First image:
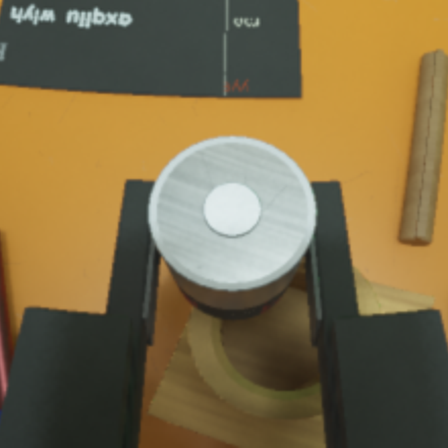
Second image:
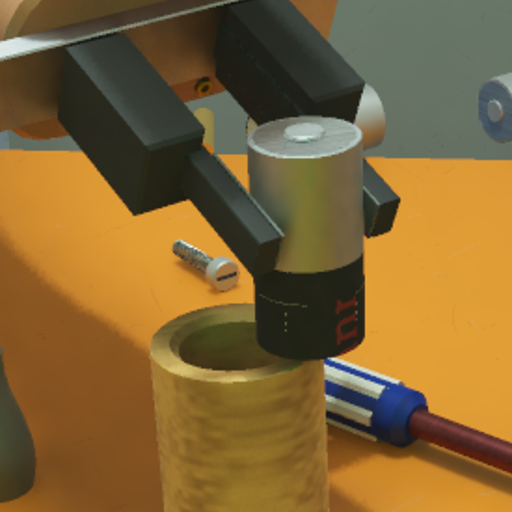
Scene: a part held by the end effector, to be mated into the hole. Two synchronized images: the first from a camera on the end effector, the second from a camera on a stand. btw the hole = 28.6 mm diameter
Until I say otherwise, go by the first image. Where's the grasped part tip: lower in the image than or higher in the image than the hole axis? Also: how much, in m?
0.0150 m higher
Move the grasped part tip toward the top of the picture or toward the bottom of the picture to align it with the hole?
down
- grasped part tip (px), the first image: (233, 264)
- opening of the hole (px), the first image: (286, 329)
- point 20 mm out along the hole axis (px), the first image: (294, 322)
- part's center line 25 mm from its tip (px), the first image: (232, 242)
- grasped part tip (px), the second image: (310, 336)
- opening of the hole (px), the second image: (236, 339)
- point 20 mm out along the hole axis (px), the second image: (231, 263)
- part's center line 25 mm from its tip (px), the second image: (307, 239)
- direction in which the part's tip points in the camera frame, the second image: [0.06, 0.84, 0.54]
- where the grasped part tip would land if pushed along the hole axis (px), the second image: (311, 347)
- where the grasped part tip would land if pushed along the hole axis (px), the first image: (233, 266)
